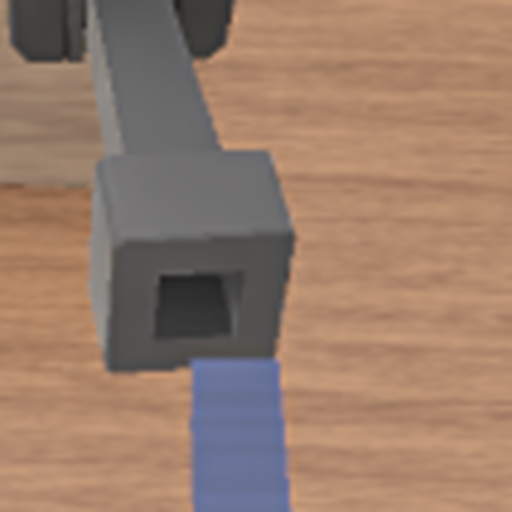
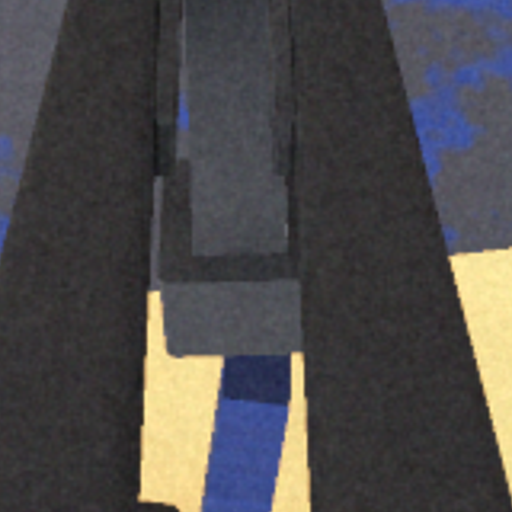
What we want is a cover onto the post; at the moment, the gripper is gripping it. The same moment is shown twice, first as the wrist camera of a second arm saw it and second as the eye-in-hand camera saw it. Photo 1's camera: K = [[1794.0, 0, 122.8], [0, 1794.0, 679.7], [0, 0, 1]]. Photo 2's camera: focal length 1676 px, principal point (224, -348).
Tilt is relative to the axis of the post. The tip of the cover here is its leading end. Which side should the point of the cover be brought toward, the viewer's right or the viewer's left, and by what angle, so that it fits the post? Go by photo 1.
The viewer's left, 8°
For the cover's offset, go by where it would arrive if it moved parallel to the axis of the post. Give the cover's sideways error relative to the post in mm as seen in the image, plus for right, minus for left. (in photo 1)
-3 mm
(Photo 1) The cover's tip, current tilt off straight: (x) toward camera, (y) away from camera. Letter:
y
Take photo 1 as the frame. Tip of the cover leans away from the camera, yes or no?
Yes
